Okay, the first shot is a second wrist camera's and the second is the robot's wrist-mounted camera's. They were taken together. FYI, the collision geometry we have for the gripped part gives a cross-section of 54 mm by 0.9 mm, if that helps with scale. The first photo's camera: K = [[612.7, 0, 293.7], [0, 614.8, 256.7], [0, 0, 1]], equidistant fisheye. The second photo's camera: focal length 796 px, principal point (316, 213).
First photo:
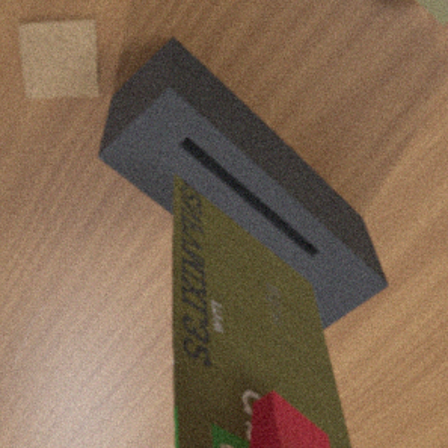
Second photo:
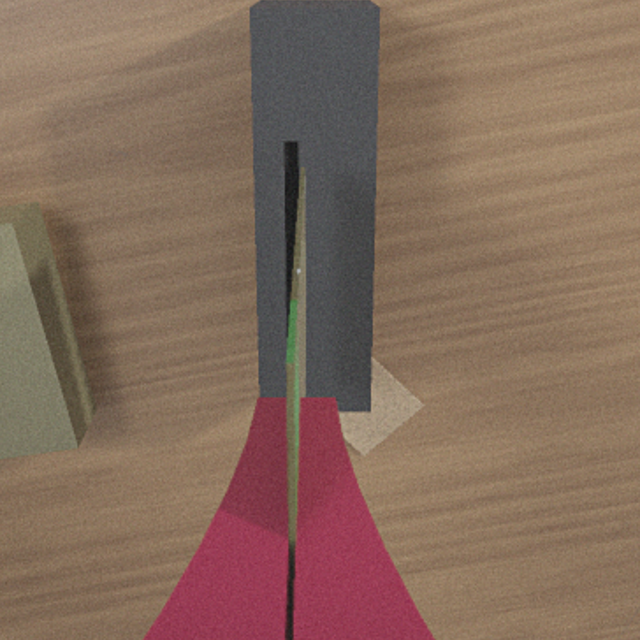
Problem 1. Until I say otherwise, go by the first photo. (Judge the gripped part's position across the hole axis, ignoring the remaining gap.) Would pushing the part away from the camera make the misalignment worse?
Yes
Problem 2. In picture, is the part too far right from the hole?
No
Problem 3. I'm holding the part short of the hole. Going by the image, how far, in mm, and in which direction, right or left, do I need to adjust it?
3 mm, right
